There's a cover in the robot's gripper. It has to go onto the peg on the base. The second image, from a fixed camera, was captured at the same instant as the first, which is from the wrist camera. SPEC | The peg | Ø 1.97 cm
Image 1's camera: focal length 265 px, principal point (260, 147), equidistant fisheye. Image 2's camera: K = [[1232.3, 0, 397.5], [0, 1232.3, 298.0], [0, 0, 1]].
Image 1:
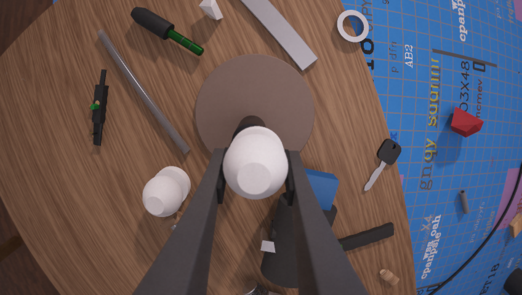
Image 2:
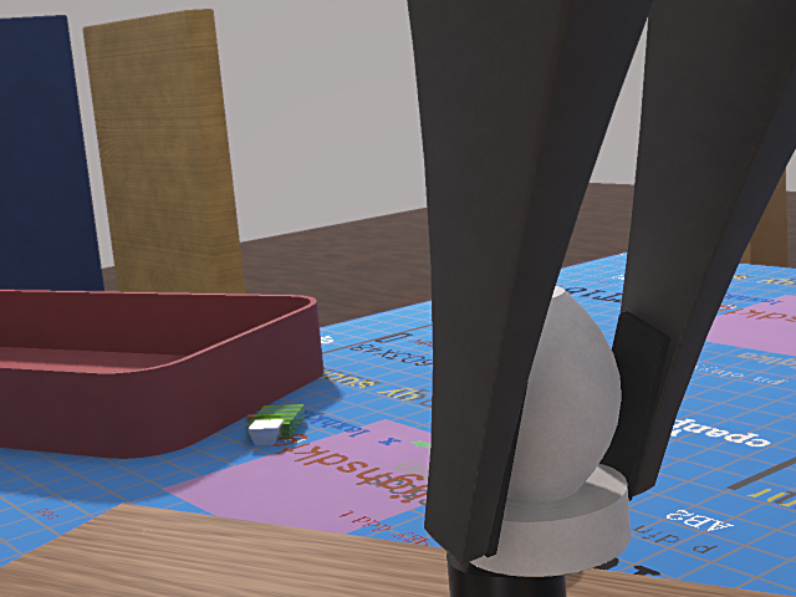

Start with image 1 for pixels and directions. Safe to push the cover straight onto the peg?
Not yet. Shift the cover 3.7 mm to the left and 5.6 mm toward the top of the picture. Then slide it straight on.
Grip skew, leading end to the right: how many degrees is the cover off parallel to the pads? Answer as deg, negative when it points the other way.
1
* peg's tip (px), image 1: (249, 141)
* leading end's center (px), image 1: (256, 152)
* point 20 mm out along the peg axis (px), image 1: (248, 149)
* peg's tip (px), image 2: (504, 552)
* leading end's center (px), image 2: (543, 539)
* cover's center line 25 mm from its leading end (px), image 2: (531, 395)
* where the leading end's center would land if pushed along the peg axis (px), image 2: (544, 554)
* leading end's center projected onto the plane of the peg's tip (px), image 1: (256, 151)
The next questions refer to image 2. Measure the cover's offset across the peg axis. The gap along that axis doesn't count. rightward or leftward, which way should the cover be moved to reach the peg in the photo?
leftward
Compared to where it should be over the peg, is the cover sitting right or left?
right
